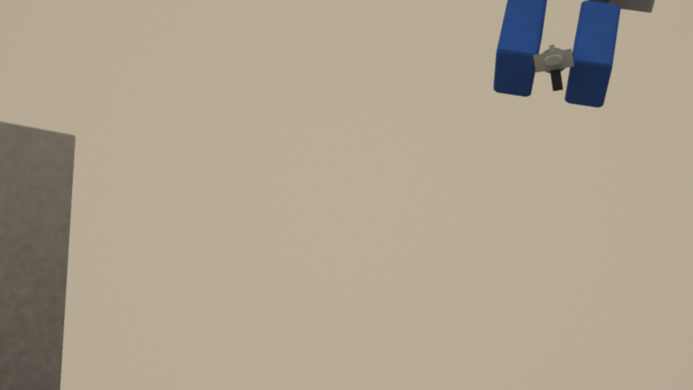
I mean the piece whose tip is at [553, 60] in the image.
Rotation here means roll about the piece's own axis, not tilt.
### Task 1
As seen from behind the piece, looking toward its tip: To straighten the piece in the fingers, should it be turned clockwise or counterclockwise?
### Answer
Counterclockwise
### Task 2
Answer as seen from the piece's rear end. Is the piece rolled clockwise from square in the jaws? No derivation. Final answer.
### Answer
Yes
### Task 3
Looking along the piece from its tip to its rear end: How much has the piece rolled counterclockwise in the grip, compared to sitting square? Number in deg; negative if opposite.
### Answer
17.8
